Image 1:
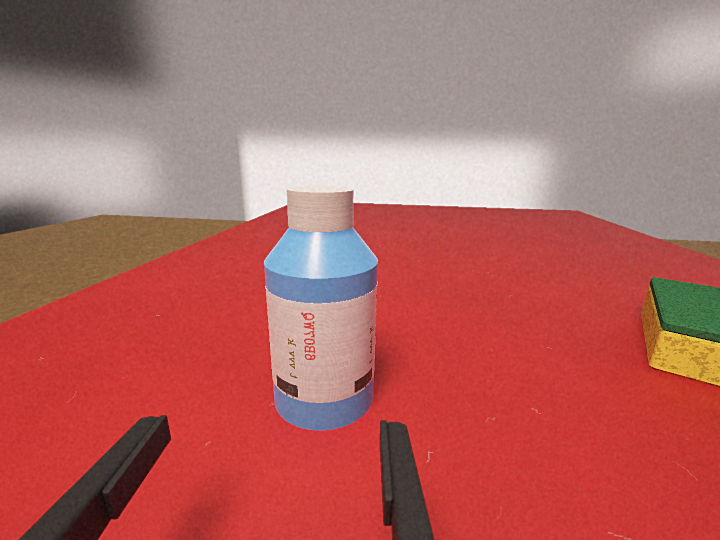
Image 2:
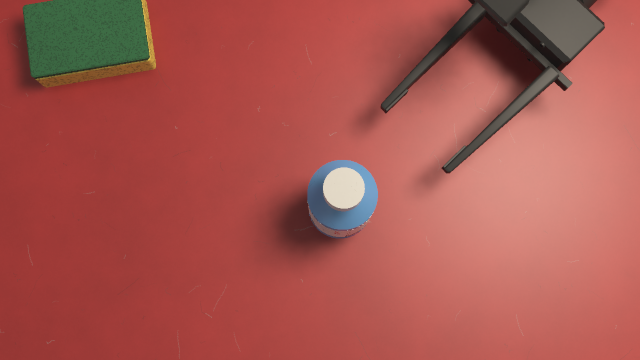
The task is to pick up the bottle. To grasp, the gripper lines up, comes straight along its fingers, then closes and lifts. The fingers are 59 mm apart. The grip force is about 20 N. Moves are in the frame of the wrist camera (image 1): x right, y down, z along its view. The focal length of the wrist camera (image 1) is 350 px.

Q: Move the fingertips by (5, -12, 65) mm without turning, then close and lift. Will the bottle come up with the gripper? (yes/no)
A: yes

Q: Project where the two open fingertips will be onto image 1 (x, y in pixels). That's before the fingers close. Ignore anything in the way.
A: (256, 338) and (383, 340)

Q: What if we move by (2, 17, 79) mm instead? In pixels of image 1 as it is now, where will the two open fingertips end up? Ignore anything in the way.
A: (259, 390) and (375, 392)

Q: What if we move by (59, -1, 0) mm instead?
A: (378, 422) and (589, 427)

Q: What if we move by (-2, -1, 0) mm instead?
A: (164, 423) and (374, 428)

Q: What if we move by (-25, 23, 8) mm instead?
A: (102, 491) and (295, 496)

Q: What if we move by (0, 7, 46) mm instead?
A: (230, 394) and (373, 397)

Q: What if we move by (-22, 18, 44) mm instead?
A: (173, 422) and (318, 425)

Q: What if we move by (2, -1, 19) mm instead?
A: (206, 400) and (382, 403)

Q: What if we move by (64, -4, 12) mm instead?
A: (394, 397) and (582, 401)
